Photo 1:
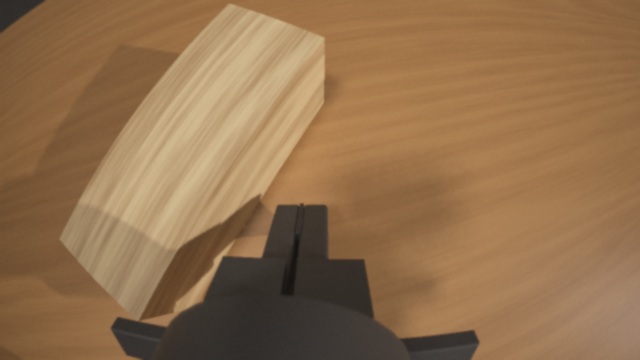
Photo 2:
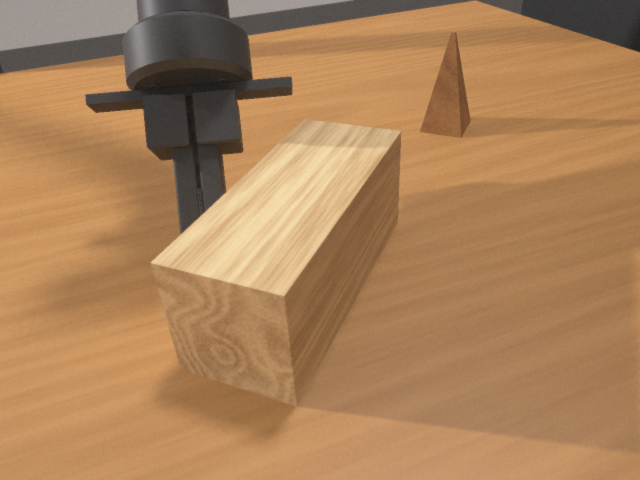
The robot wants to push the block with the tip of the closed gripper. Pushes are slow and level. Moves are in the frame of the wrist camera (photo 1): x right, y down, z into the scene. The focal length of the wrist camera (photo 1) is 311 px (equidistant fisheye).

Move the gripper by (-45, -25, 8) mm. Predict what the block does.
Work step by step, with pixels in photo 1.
The push goes from (302, 221) to (216, 170).
In photo 1, it goes mostly left.
The center of mass is at (202, 158). Projected to the push's height, it's at (211, 167).
The push's line passes through the center of mass.
Pushing left, through the center of mass, slides it with almost no turn.
Answer: It slides along with almost no turn.
